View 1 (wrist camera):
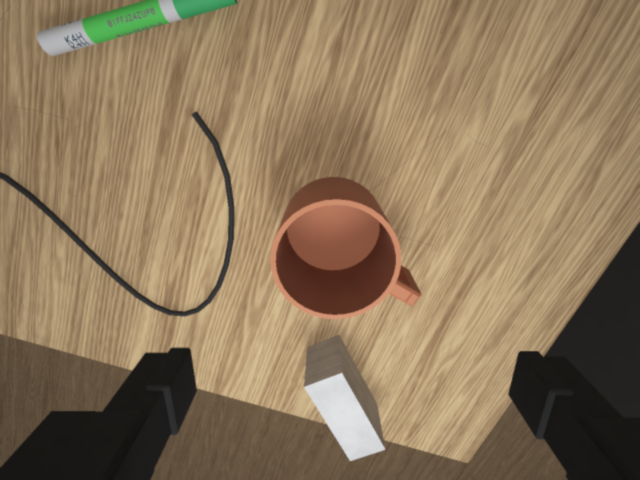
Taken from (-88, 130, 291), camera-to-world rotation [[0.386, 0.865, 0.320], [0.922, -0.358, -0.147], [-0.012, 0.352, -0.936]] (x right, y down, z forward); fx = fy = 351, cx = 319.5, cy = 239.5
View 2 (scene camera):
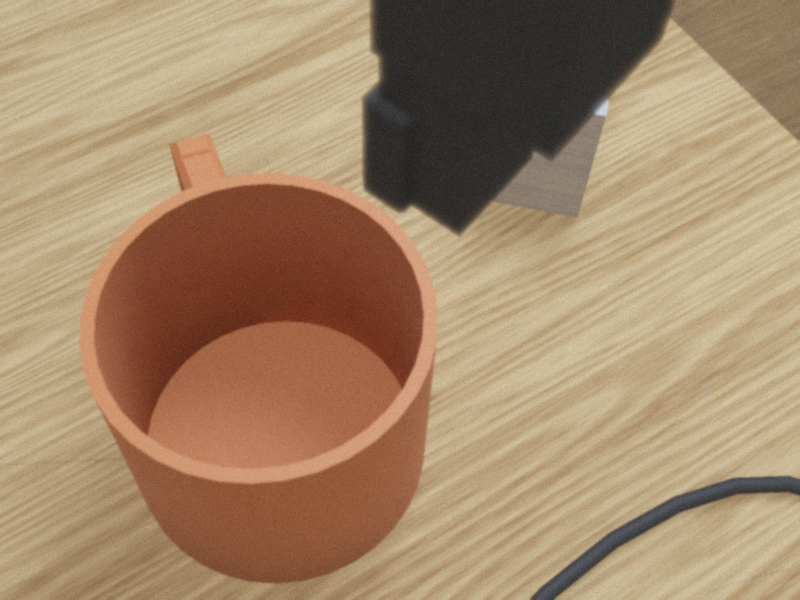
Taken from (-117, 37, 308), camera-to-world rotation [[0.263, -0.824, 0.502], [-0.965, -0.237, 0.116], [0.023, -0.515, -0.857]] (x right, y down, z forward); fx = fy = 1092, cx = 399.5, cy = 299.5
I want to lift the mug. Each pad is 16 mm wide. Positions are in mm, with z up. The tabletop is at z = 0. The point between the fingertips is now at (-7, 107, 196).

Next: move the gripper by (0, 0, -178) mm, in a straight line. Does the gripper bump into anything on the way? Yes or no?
Yes
